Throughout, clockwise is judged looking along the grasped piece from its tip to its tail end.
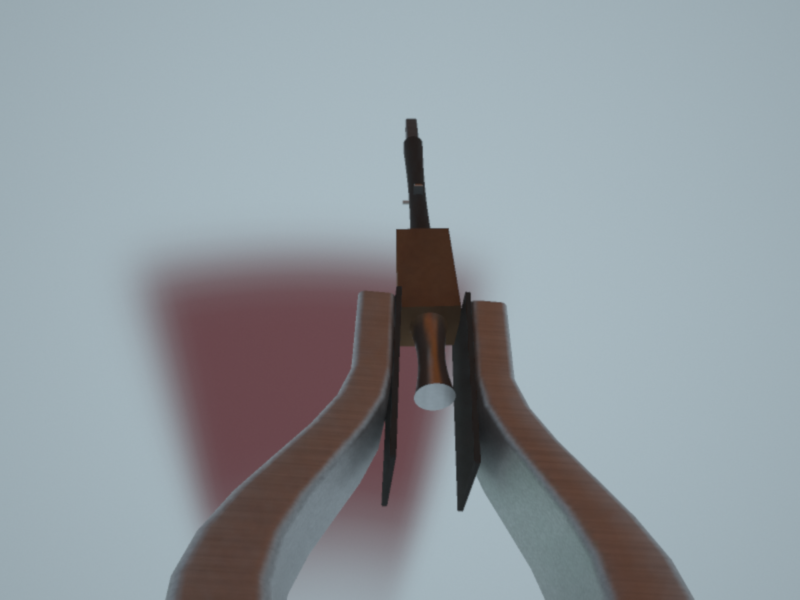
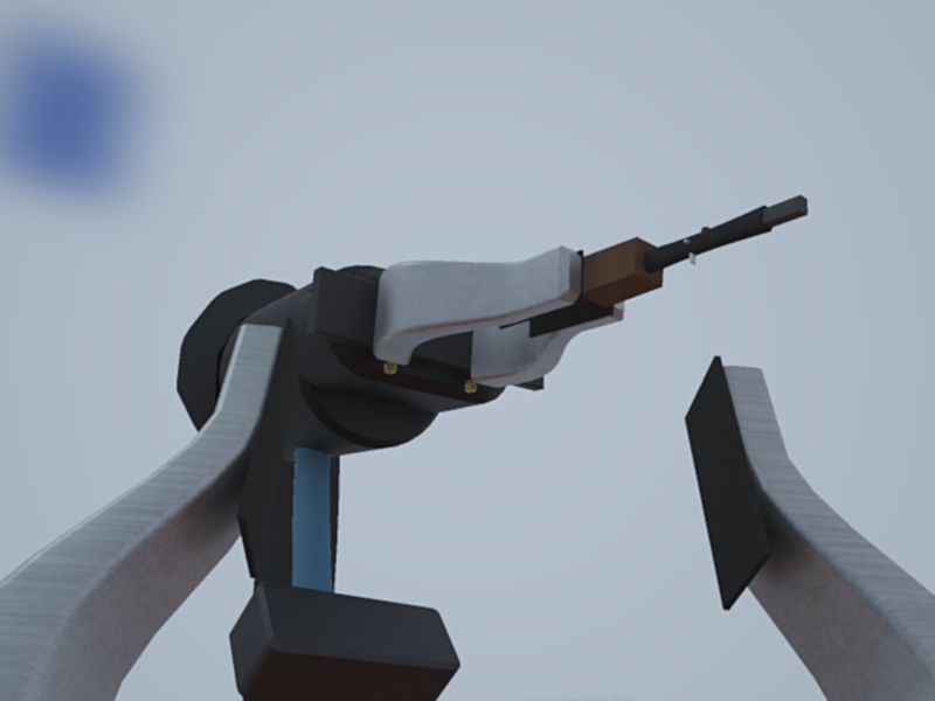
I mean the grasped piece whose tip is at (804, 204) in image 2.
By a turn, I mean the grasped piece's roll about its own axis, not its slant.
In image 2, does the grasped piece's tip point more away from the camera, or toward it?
Toward
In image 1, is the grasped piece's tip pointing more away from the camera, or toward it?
Away
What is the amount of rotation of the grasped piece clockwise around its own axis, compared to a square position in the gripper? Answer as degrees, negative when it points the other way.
5
